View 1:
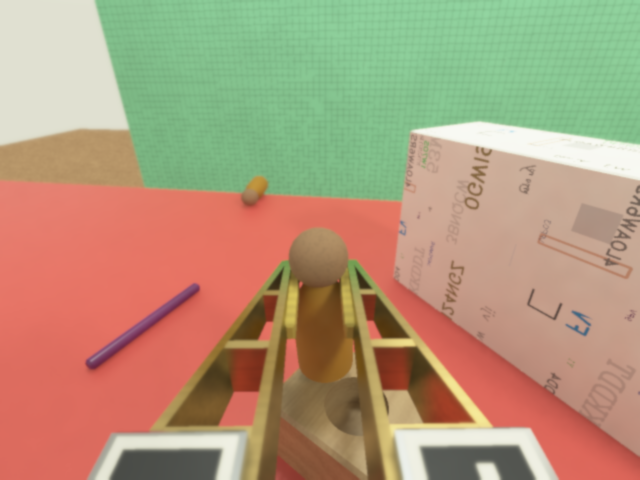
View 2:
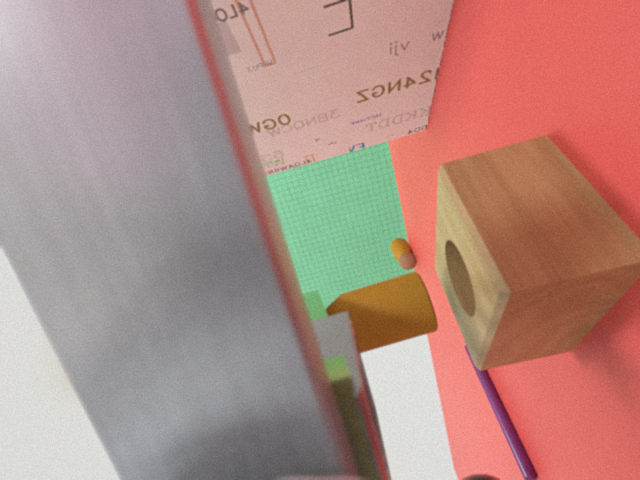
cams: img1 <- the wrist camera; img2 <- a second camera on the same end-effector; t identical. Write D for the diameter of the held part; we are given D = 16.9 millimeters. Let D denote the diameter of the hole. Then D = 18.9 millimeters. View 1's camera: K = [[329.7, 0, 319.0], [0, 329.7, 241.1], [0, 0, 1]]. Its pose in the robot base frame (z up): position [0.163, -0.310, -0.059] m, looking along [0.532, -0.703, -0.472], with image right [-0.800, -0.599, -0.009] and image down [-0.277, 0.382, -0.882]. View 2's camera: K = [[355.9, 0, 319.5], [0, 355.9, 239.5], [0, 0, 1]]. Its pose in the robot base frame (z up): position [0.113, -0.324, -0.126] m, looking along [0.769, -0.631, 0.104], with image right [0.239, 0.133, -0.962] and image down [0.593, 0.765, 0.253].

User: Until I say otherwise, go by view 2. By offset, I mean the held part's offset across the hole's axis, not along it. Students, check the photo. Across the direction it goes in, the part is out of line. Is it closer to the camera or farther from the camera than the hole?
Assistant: Farther
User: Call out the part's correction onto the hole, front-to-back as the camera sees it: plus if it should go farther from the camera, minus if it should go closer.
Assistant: -12.8 mm
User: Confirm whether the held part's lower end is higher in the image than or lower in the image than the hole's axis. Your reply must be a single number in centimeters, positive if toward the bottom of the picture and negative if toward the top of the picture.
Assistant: 0.36
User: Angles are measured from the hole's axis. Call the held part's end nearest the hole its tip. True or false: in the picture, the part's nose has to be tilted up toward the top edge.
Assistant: False
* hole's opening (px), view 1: (356, 404)
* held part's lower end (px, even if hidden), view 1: (325, 360)
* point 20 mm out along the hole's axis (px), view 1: (359, 354)
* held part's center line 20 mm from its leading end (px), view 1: (322, 311)
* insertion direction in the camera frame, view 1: [0.01, 0.88, 0.47]
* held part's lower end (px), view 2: (426, 300)
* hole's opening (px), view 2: (458, 277)
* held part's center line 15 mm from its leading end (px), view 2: (373, 316)
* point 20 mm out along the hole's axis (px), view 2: (377, 297)
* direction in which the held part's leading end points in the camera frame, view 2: [0.95, -0.31, -0.08]
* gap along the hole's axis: 0.71 cm
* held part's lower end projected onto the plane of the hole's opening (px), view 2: (452, 294)
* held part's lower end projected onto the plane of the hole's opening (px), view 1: (325, 376)
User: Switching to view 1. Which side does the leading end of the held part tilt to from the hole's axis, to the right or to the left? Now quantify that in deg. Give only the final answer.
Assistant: 3° right
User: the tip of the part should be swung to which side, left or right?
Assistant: left
